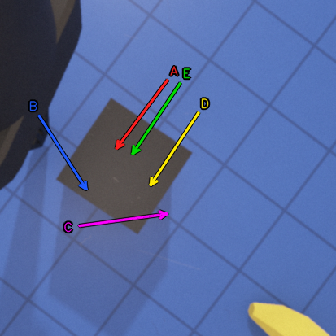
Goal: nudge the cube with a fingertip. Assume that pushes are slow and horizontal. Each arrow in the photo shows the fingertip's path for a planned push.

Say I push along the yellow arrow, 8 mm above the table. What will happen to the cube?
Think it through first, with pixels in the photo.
The push goes from [198, 112] to [150, 184].
In the photo, it goes mostly down.
The center of mass is at [121, 169].
The push's line passes right of the center of mass.
Pushing down, right of the center of mass, turns it clockwise.
Answer: It slides, and turns clockwise by about 40° (seen from above).
